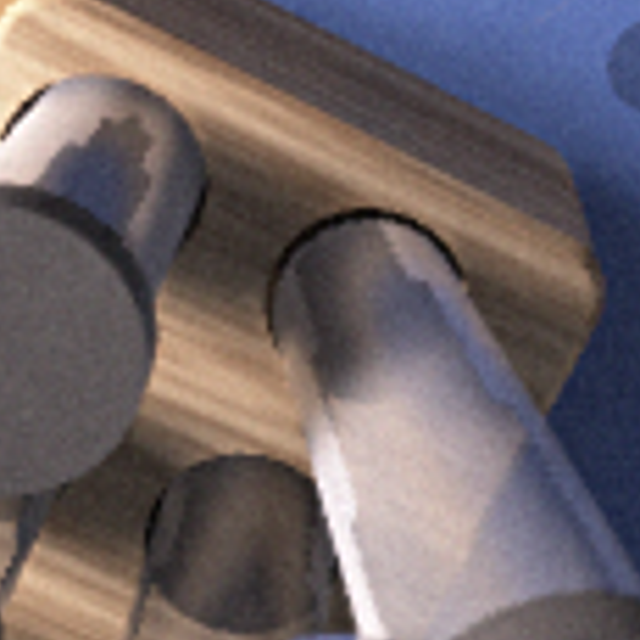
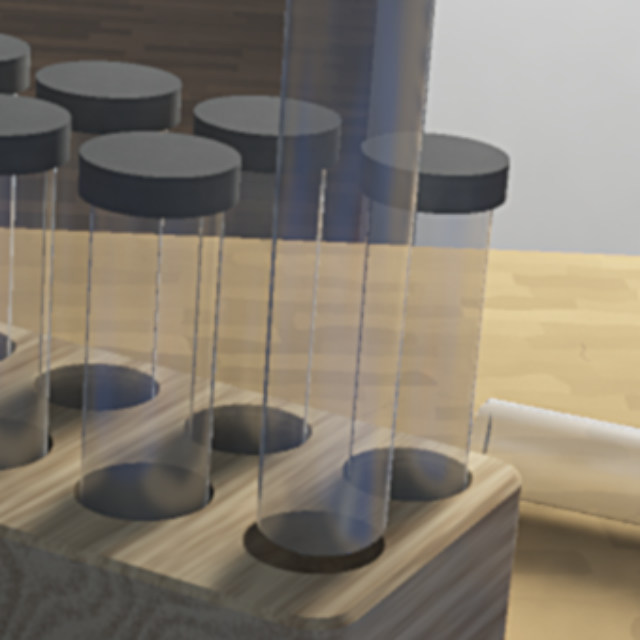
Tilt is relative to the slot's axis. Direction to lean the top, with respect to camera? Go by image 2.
Away from the camera.
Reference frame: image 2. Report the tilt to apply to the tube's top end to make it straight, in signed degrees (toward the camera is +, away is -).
-9°
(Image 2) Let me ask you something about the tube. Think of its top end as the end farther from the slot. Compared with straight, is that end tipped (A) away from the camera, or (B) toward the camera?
B
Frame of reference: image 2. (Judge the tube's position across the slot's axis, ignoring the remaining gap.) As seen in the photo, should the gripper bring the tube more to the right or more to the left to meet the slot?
It should bring it more to the left.
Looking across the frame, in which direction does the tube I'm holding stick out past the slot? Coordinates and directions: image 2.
To the right.
